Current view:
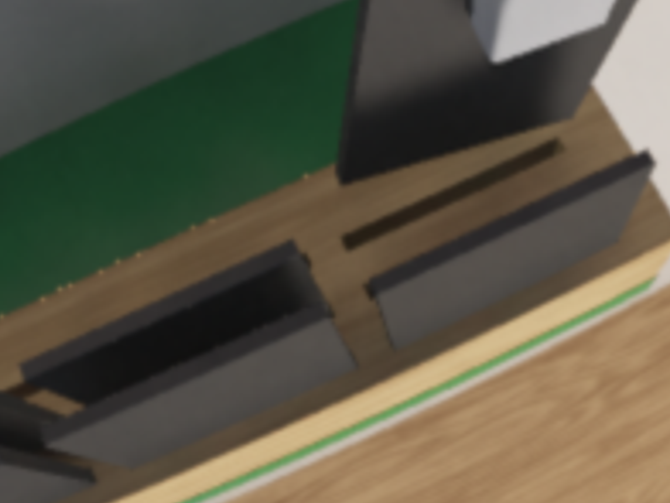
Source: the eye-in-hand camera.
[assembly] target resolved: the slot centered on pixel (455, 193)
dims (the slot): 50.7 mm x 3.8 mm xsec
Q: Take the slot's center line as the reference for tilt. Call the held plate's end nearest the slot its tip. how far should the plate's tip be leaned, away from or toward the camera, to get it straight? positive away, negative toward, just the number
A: +5°
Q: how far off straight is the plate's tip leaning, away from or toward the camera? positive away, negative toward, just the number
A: -5°
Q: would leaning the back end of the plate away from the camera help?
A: no
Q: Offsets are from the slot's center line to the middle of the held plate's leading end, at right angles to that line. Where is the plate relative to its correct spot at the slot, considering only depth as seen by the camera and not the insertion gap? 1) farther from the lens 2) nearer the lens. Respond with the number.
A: 1
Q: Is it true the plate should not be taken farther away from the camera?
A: Yes
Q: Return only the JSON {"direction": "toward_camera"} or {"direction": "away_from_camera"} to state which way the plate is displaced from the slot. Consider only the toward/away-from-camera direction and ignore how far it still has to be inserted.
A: {"direction": "away_from_camera"}
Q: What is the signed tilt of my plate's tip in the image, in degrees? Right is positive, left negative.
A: -11°
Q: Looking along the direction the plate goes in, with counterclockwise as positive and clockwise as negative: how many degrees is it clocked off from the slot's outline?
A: -3°
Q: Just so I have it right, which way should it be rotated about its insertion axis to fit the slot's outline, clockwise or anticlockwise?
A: Anticlockwise
